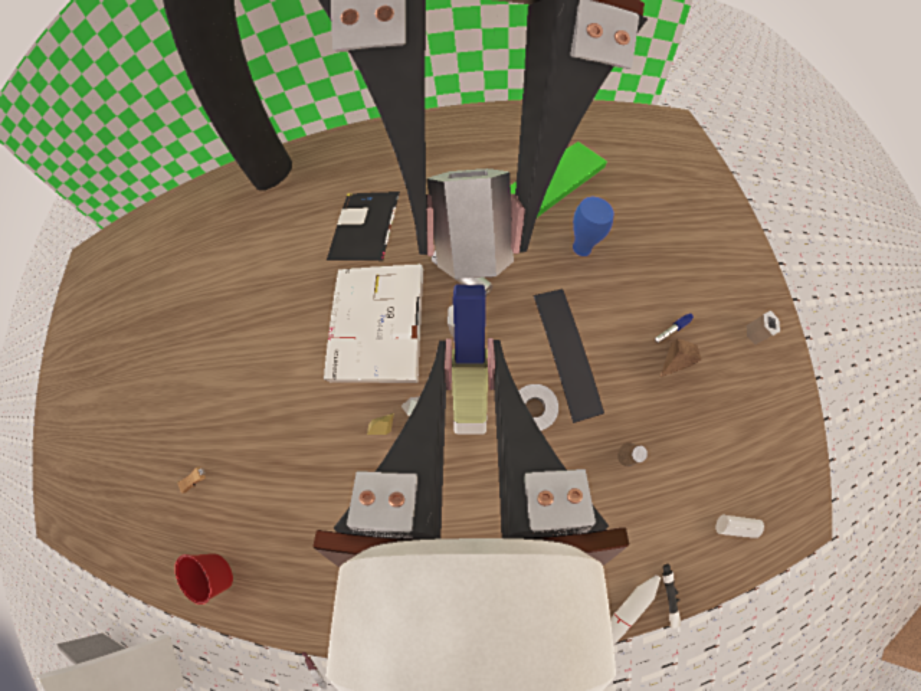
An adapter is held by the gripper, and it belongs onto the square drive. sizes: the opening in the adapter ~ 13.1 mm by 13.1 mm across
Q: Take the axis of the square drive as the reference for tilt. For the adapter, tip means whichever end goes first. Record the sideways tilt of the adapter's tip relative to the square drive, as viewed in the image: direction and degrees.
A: Right, 4.0°
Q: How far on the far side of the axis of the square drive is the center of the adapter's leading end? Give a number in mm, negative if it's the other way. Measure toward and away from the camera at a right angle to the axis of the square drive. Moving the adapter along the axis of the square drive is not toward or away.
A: -5.1
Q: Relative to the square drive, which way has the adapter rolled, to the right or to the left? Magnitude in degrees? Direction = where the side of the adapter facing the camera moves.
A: 0.0°
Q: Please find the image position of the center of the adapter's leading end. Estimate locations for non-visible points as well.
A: (475, 264)
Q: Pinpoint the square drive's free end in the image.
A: (469, 289)
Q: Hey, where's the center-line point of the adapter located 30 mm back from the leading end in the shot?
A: (468, 183)
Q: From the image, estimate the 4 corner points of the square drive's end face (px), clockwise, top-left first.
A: (456, 284), (482, 283), (483, 295), (455, 295)
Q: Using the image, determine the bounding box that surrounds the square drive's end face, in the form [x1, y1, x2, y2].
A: [455, 283, 483, 295]
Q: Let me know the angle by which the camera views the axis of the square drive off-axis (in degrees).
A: 64.0°
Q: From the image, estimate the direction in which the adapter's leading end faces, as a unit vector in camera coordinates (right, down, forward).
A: [0.09, 0.82, 0.57]
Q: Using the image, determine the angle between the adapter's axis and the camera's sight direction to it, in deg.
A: 67.9°
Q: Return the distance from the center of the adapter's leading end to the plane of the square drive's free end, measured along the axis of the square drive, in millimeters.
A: 12.8 mm
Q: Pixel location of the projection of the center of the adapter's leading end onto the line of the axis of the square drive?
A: (469, 259)
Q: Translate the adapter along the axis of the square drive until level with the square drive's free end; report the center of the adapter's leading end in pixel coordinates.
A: (475, 295)
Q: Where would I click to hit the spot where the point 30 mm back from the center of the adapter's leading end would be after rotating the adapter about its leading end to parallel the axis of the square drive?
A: (474, 183)
